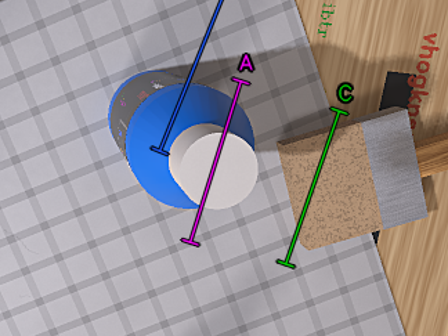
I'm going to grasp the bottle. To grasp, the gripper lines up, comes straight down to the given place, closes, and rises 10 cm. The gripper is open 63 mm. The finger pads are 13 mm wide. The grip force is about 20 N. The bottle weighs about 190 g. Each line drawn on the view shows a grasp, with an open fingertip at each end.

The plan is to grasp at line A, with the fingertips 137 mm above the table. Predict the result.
It's held firmly, and lifts cleanly.
